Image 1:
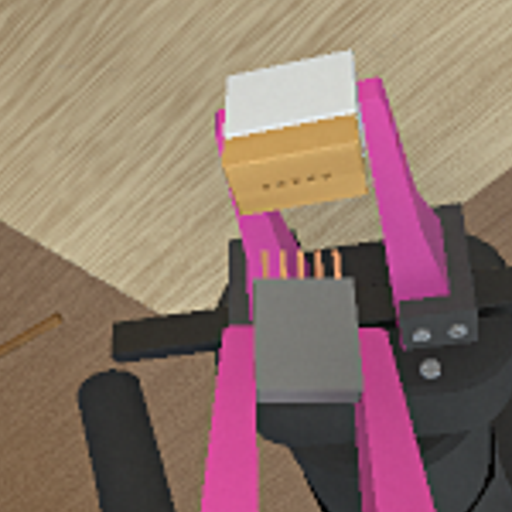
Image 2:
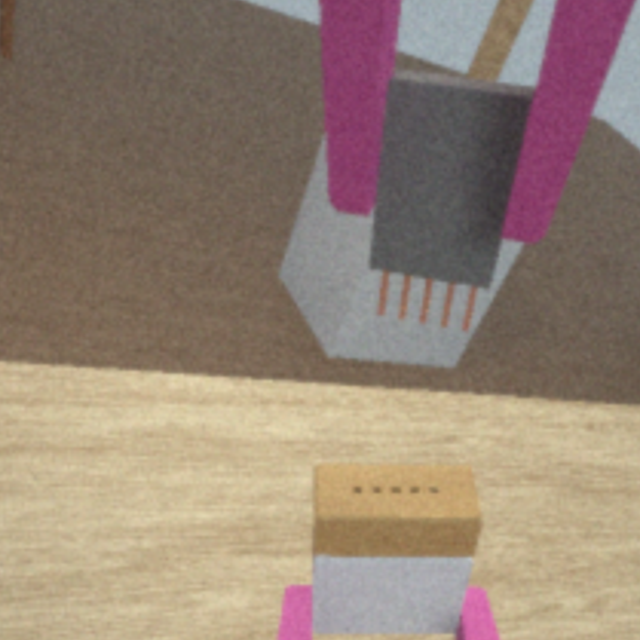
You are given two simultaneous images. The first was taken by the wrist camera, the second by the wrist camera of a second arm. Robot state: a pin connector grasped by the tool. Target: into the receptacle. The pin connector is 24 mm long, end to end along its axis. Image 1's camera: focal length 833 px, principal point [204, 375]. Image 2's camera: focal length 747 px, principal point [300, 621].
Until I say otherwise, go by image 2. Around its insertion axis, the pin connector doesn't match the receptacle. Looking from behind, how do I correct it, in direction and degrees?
Counter-clockwise by 16°
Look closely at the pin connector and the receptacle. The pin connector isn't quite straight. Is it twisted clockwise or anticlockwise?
clockwise
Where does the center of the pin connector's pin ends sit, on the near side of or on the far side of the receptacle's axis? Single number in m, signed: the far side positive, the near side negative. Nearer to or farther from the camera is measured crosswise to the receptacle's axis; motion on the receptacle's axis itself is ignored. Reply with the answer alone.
0.0060
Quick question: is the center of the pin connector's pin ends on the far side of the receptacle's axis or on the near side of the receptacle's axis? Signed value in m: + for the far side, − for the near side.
0.0060
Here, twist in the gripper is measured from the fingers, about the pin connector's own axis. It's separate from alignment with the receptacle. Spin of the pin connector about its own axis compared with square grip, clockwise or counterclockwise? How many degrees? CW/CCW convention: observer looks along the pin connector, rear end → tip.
0°
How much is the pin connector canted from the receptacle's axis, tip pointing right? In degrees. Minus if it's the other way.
-2
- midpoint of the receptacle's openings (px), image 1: [295, 182]
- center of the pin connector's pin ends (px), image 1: [299, 252]
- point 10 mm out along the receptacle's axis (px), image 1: [296, 227]
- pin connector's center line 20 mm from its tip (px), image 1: [307, 370]
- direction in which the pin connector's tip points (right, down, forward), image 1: [0.01, -0.85, 0.52]
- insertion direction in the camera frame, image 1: [0.05, -0.84, 0.55]
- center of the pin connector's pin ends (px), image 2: [422, 321]
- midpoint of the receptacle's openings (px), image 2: [395, 489]
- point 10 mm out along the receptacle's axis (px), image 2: [403, 426]
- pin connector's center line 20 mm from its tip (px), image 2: [455, 129]
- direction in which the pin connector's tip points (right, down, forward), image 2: [-0.03, 0.63, 0.78]
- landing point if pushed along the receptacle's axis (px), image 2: [404, 463]
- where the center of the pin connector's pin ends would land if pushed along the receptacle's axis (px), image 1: [298, 153]
